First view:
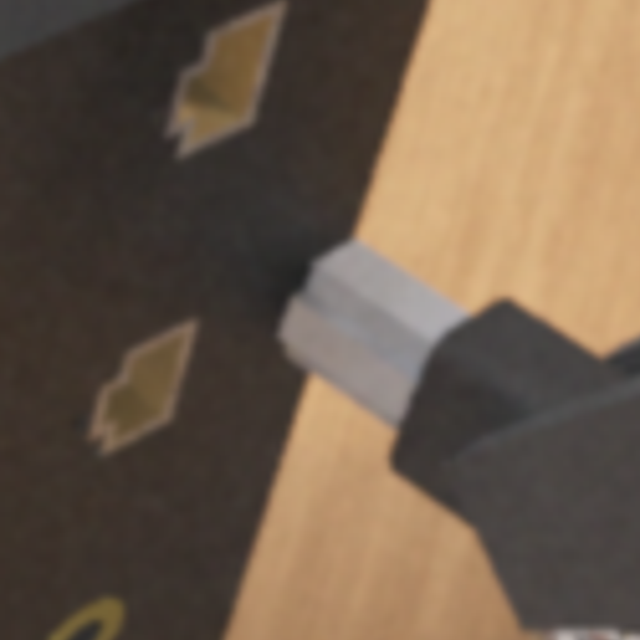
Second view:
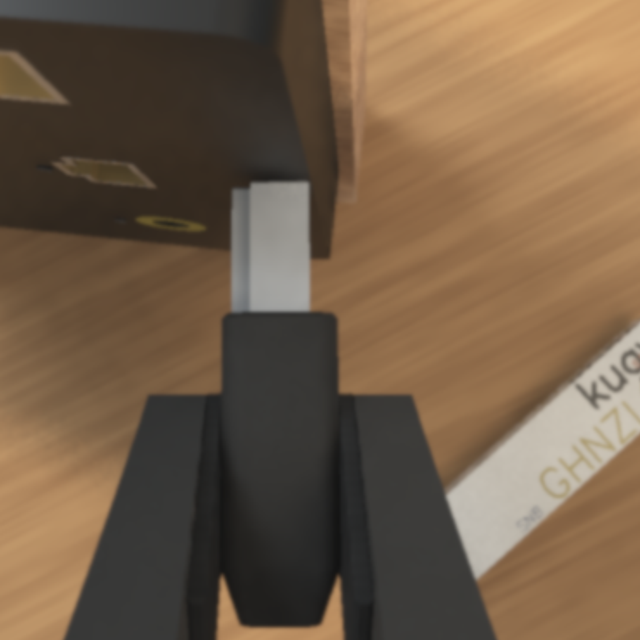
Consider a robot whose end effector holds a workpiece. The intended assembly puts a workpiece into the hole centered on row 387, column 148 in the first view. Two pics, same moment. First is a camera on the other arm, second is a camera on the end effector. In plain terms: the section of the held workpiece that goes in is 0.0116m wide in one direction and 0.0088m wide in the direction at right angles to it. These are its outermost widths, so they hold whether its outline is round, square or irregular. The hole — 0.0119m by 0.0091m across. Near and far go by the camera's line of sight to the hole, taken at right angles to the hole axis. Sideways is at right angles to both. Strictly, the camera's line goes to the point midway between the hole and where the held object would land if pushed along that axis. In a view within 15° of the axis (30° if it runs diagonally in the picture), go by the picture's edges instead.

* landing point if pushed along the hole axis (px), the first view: (314, 291)
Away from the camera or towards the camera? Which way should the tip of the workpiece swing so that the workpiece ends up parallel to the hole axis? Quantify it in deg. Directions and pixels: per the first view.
away, 4 deg
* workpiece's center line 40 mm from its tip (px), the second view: (280, 544)
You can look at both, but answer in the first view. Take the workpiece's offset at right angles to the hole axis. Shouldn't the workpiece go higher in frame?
No
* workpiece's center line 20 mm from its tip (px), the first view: (487, 410)
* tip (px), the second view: (279, 191)
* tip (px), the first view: (318, 294)
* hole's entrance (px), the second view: (111, 173)
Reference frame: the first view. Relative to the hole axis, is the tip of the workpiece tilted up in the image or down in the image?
down
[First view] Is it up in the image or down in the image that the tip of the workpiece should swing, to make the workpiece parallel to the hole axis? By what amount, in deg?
up, 5 deg
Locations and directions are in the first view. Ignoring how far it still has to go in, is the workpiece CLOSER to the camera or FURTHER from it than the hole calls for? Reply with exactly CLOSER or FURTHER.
FURTHER
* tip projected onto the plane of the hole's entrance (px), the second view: (280, 186)
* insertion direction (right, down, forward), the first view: [-0.56, -0.60, 0.58]
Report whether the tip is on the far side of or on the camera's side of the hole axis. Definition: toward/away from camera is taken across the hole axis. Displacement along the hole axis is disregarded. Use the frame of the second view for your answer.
camera's side
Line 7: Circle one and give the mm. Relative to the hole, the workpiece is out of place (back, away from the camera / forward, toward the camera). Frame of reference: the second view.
Forward, toward the camera, 6.0 mm
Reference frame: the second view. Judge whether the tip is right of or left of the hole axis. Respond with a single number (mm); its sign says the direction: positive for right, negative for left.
20.5
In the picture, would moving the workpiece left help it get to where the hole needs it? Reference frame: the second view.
Yes
